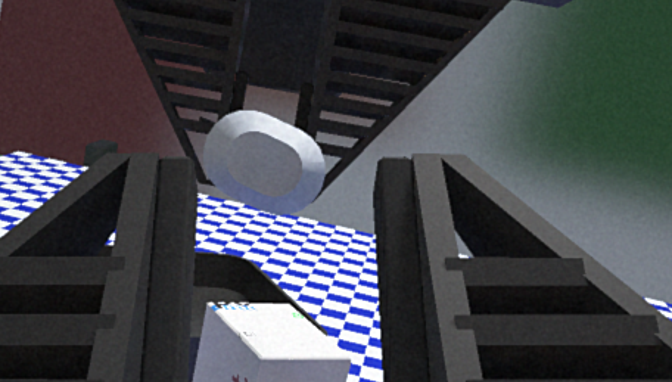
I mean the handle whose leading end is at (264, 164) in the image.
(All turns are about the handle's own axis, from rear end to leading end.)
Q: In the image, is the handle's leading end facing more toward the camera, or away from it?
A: Toward
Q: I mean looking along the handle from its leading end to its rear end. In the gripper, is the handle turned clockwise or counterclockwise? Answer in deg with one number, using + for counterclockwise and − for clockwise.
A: -15
